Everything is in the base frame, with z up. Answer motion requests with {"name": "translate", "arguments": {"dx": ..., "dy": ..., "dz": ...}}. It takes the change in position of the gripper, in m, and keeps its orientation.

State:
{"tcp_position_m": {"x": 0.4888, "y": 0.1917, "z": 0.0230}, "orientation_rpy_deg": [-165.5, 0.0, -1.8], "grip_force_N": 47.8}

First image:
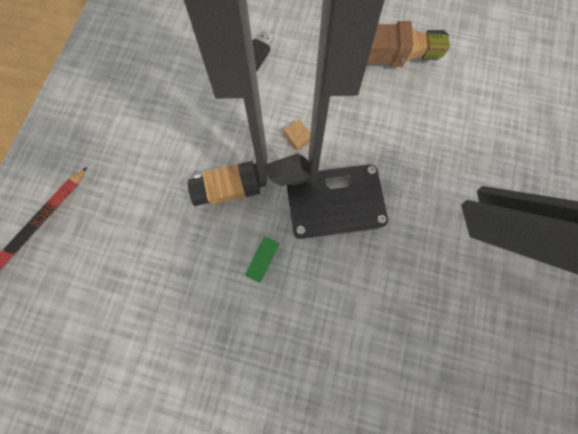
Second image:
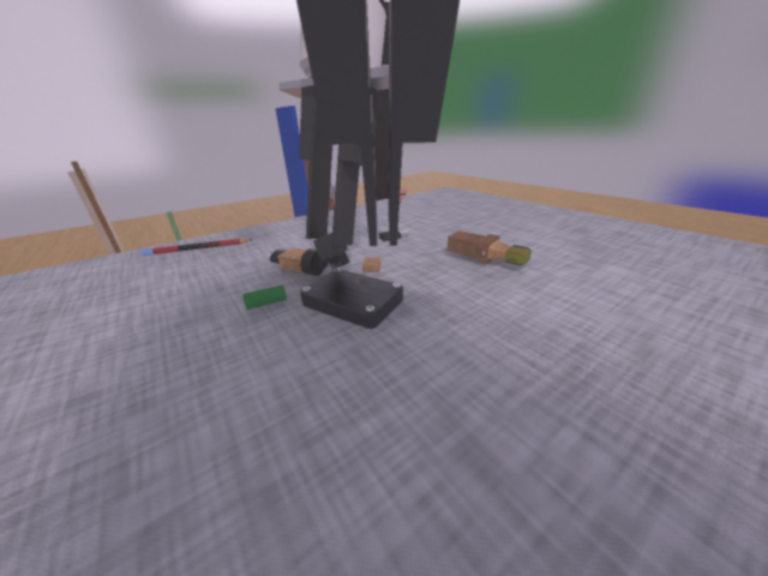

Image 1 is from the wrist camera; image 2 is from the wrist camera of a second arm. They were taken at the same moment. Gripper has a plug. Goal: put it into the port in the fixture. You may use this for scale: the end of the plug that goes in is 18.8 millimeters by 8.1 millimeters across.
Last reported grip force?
47.8 N
